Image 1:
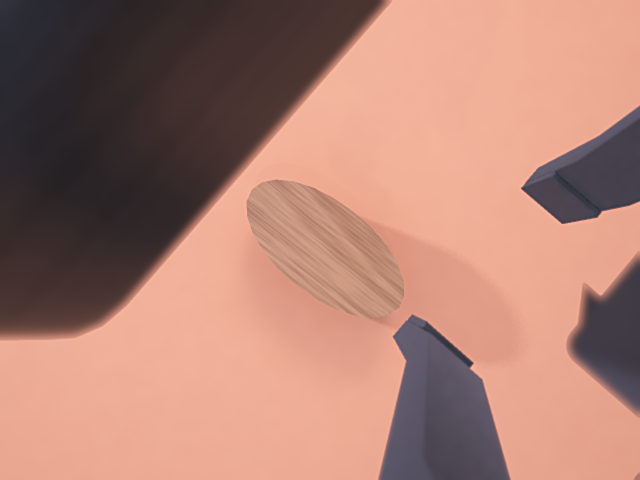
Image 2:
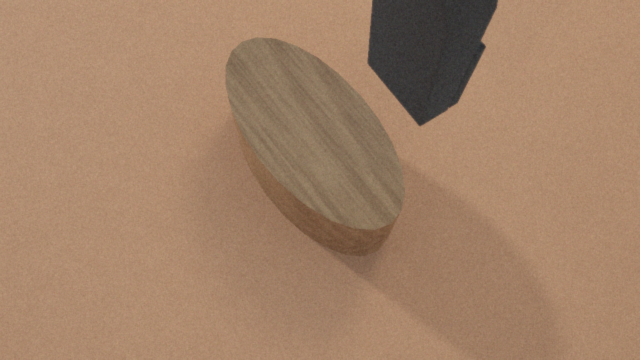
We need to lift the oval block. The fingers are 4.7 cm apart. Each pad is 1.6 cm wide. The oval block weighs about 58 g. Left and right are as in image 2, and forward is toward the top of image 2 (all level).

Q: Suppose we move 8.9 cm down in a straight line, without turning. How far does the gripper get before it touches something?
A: About 8.2 cm
